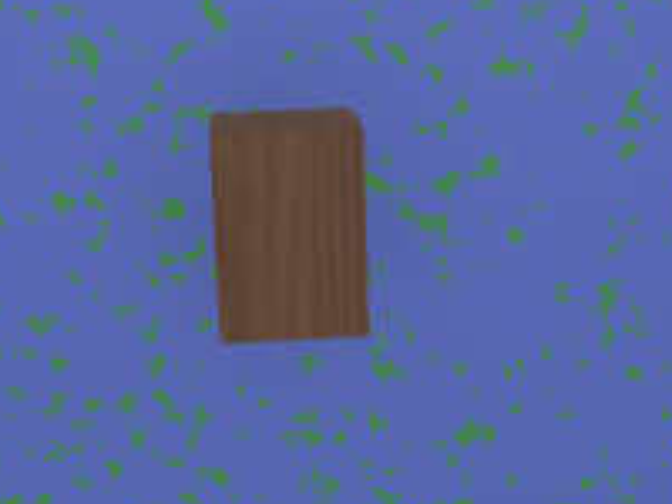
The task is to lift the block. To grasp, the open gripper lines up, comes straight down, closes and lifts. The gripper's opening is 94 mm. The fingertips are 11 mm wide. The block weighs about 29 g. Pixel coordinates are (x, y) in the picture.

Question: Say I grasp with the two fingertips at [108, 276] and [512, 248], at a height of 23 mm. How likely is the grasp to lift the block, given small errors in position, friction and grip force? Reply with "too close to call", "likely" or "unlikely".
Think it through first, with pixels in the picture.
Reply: Way in: clear.
The fingers overlap it by 6 mm from their tips.
Width at the pads: 34 mm
Once gripped, the pads press on it head-on.
Weight: about 29 g
Center of mass: [287, 221], 8 mm horizontally from the middle of where it's gripped
The pads can hold that.
Answer: likely
